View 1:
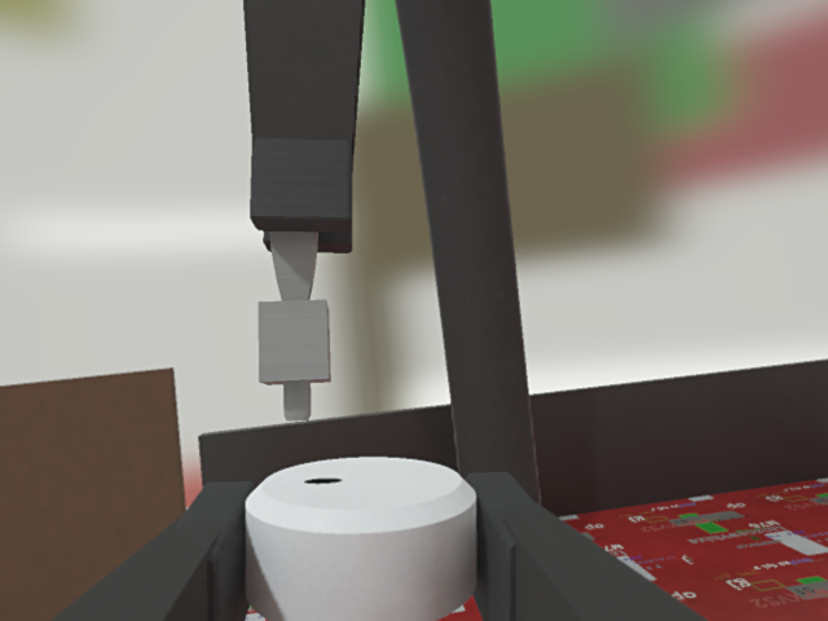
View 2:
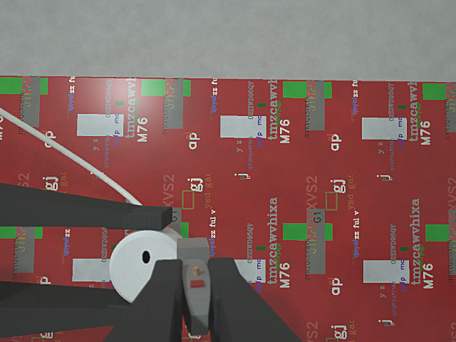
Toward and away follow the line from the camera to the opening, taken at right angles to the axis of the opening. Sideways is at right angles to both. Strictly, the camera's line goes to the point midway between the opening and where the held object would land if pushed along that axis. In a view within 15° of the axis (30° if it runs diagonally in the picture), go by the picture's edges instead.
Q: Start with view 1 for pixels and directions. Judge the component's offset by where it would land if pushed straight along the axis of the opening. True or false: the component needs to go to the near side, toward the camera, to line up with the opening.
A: True

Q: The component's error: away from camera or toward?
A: Away from the camera.

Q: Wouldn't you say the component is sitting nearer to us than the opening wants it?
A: No

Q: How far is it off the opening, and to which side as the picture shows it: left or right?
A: 4.6 mm to the left

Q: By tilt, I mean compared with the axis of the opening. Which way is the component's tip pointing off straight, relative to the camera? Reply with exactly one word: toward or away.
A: toward

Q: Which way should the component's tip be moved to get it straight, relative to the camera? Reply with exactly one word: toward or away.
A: away
